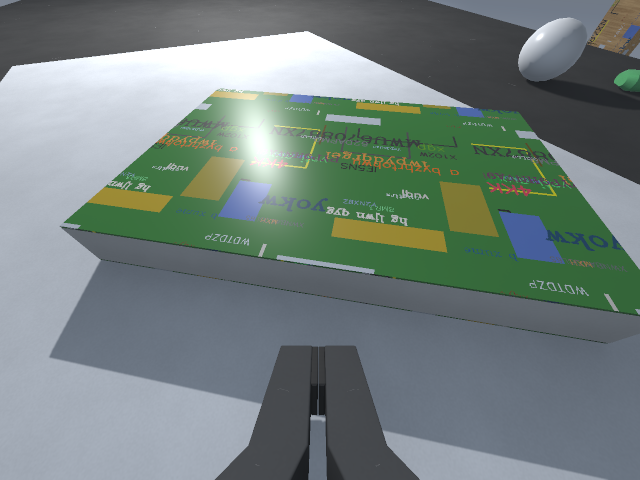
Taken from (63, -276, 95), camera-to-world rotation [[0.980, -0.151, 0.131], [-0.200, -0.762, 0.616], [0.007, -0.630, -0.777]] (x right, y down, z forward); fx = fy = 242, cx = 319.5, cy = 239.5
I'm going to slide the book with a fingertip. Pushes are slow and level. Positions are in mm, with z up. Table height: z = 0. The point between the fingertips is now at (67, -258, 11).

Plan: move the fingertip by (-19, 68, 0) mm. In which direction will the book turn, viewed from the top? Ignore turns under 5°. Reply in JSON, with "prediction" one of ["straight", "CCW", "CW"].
{"prediction": "CW"}
